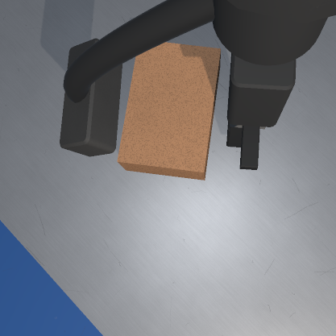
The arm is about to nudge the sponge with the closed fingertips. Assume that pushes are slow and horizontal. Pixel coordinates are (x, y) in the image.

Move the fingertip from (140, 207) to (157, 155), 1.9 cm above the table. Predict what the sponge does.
It slides along with almost no turn.
